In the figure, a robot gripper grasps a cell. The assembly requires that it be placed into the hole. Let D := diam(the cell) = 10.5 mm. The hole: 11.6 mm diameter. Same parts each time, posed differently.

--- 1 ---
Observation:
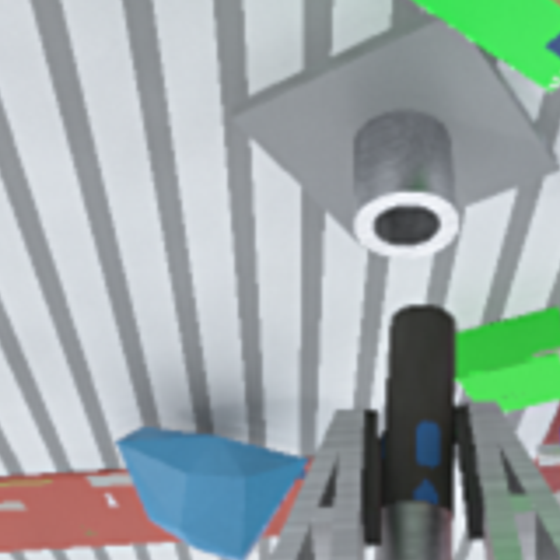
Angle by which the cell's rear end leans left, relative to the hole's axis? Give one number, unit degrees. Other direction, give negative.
5
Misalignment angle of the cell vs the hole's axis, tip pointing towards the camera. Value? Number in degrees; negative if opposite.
-2
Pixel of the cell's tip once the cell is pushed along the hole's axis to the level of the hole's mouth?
(417, 225)
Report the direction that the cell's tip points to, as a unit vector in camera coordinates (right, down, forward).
[0.05, -0.78, 0.63]

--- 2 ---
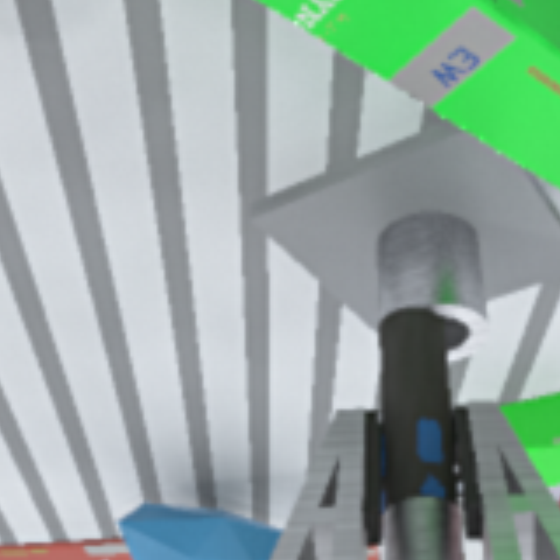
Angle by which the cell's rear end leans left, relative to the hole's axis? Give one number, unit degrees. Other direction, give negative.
0
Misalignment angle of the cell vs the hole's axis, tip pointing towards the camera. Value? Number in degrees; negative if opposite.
-5
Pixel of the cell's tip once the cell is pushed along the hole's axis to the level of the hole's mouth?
(411, 322)
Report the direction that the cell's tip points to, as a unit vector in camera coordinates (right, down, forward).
[-0.04, -0.74, 0.67]

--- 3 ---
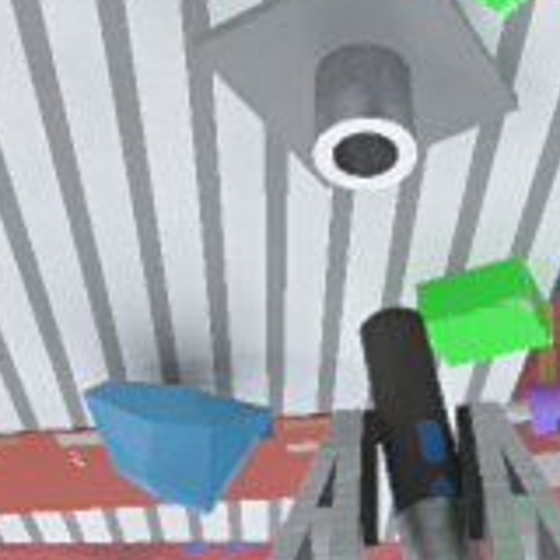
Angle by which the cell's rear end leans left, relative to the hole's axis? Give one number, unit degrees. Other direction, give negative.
-8
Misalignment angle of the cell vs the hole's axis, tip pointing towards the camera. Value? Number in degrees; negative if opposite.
-3
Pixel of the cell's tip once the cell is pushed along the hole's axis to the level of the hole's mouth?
(384, 179)
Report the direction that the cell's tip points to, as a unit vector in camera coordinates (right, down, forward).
[-0.18, -0.75, 0.64]

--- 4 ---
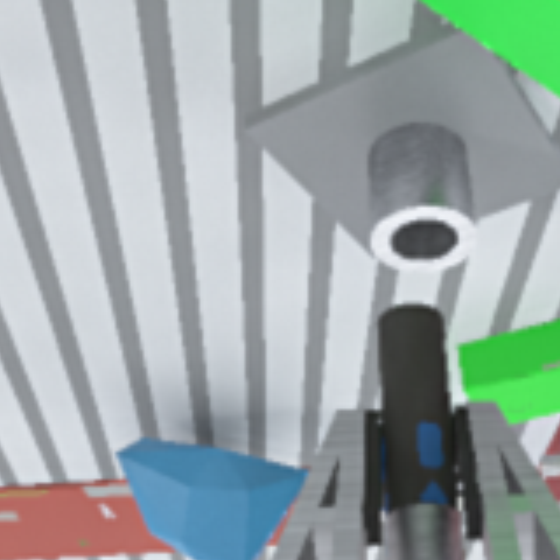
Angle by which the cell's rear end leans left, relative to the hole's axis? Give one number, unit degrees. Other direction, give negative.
0
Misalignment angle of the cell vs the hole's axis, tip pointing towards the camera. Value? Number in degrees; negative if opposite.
0
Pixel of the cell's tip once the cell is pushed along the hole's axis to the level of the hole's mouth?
(405, 241)
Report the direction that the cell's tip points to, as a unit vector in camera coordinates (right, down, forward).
[-0.05, -0.80, 0.60]

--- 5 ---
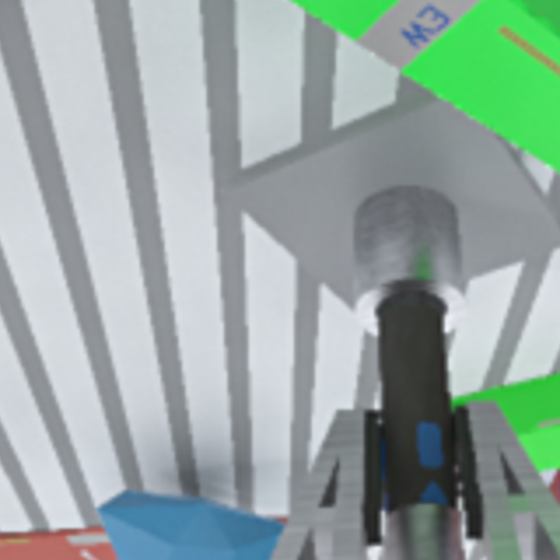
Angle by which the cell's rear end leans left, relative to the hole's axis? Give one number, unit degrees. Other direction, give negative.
0
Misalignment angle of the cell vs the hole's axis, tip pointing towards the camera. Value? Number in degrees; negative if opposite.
0
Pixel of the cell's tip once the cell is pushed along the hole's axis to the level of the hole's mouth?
(409, 310)
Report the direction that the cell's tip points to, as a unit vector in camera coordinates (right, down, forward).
[-0.05, -0.80, 0.60]

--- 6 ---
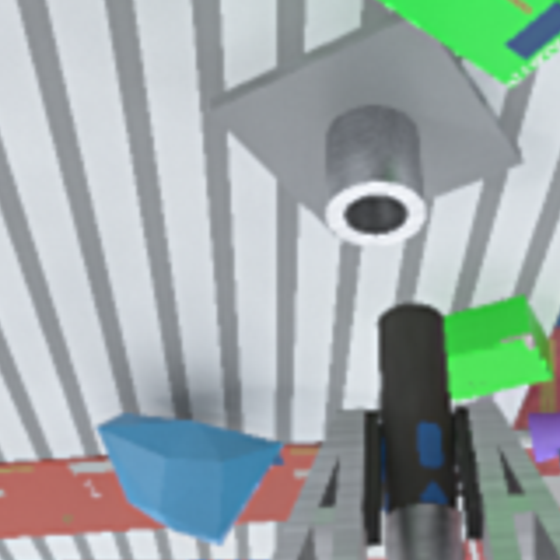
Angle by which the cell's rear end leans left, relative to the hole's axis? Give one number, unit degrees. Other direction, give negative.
0
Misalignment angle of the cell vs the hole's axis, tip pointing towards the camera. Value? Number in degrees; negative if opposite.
0
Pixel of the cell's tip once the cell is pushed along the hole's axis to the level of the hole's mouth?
(401, 191)
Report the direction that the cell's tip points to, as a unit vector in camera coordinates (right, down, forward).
[-0.05, -0.80, 0.60]

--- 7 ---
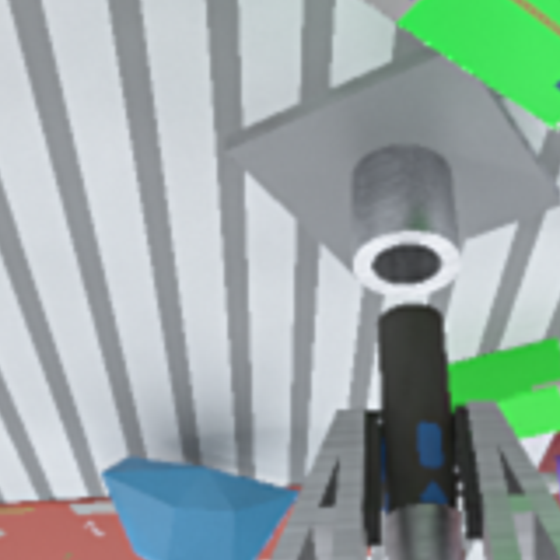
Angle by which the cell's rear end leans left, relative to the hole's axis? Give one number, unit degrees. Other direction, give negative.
0
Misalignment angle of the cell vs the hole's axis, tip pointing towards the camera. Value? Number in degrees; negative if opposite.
0
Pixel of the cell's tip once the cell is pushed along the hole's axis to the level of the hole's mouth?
(407, 265)
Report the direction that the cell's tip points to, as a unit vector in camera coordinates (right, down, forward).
[-0.05, -0.80, 0.60]

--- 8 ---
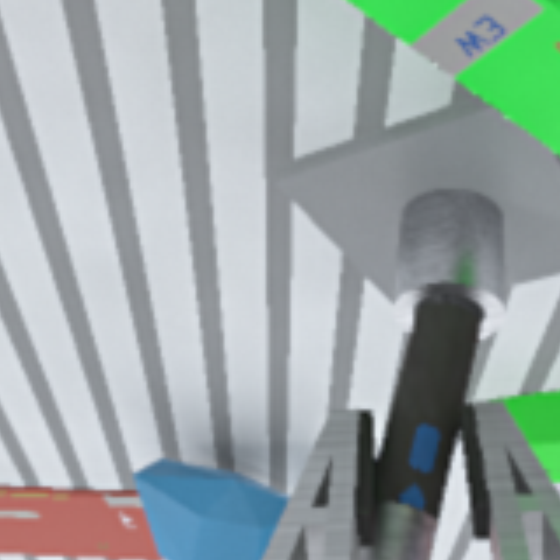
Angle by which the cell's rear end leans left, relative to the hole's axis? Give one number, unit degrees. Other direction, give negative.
10
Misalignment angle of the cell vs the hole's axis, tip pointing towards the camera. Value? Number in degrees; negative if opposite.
1
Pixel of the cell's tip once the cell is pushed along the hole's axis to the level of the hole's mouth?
(449, 308)
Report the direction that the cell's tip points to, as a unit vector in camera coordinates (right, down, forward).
[0.23, -0.80, 0.56]
